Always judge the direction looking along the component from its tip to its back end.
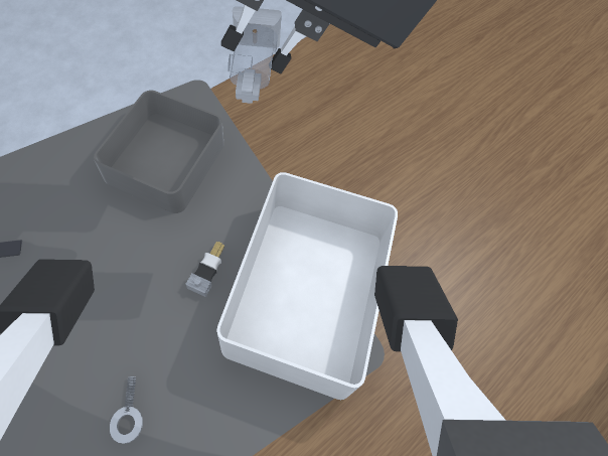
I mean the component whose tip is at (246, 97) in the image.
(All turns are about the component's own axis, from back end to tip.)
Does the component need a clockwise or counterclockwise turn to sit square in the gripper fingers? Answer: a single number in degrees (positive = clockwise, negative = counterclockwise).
26
